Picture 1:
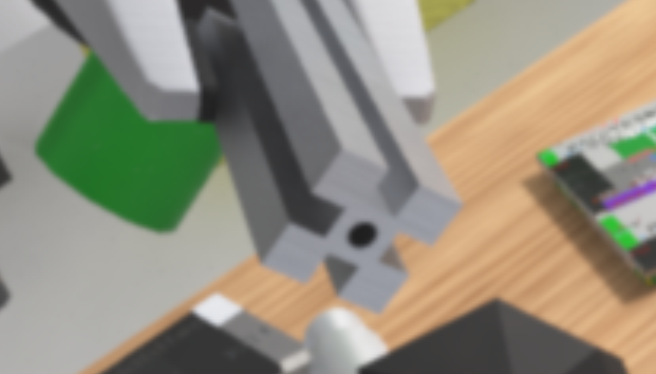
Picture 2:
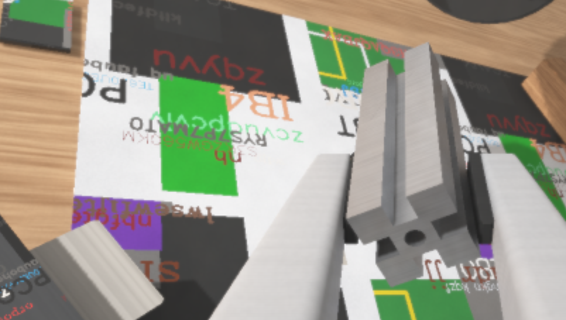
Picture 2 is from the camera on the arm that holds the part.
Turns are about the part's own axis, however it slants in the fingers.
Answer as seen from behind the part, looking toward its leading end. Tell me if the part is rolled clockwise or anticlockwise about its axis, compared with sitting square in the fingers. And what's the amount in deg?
25° anticlockwise
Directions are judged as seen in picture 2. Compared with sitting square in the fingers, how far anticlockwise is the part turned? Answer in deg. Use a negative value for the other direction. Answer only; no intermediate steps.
25
